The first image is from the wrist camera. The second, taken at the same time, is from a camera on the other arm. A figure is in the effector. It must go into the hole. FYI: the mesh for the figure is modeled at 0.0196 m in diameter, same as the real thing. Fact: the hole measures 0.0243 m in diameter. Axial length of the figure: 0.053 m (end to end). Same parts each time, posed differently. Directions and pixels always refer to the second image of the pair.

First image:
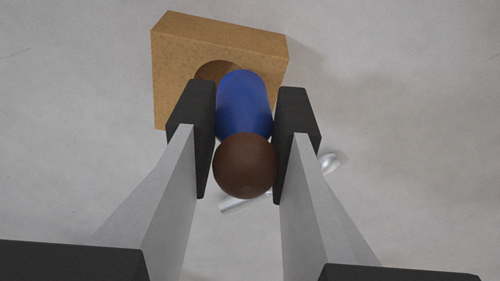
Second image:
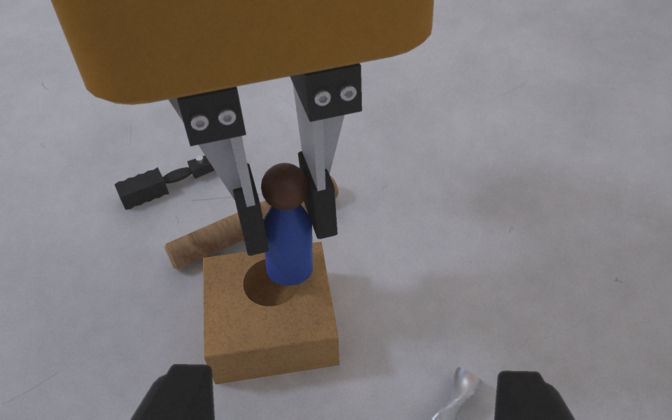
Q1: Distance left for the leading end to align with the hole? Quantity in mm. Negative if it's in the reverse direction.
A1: 8.3
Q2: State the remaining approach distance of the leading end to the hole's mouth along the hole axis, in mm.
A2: 4.4 mm

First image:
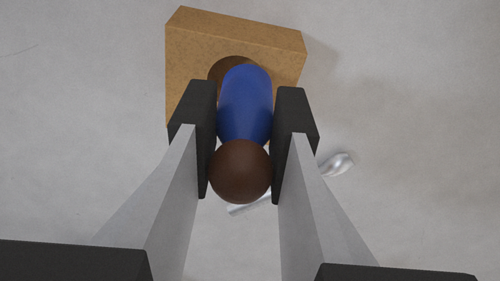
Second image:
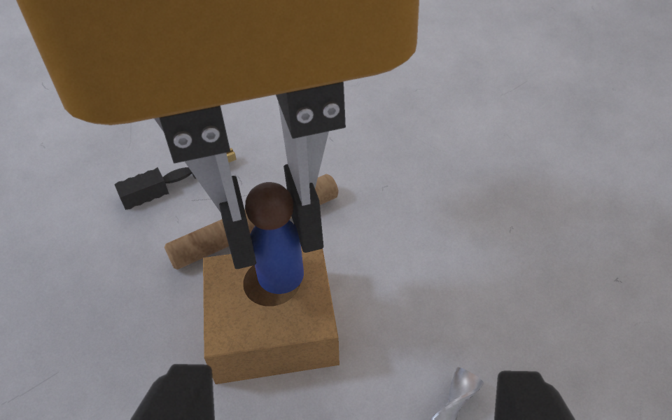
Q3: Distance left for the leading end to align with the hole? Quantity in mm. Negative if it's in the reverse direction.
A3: 4.2
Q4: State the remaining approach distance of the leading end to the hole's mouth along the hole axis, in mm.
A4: 2.2 mm

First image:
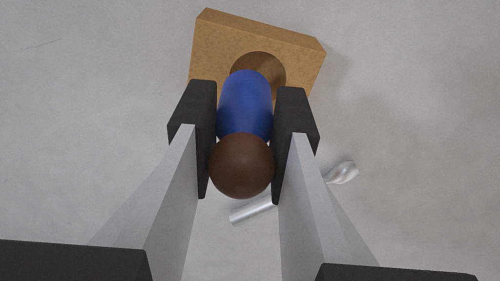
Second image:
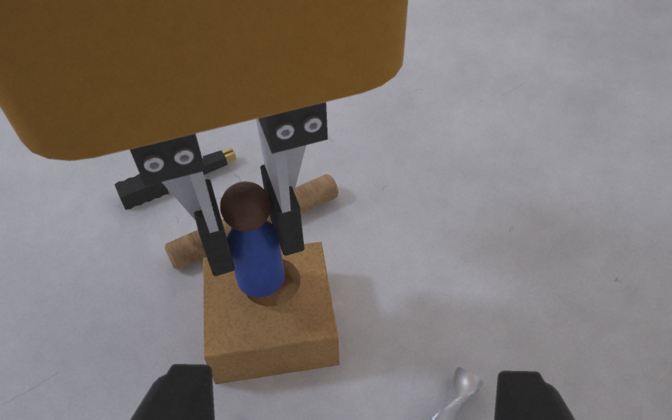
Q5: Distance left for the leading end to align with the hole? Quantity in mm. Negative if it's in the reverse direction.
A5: -4.1
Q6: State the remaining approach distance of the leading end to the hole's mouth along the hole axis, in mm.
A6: 8.4 mm

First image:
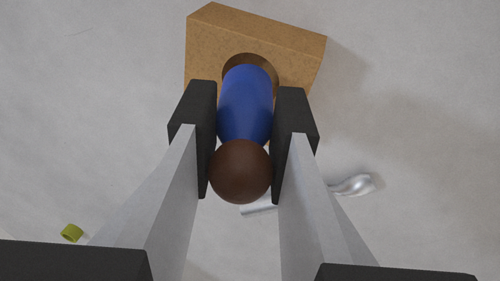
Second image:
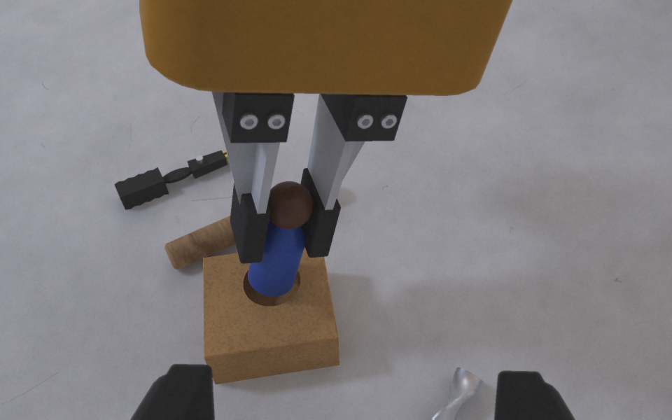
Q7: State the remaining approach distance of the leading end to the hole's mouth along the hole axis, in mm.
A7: 3.3 mm
